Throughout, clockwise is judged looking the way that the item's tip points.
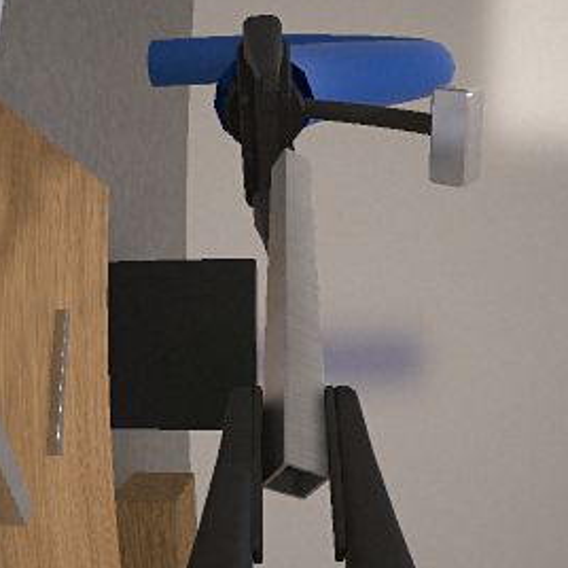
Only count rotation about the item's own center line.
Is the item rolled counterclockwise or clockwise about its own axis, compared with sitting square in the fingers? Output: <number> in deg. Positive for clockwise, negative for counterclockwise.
+30
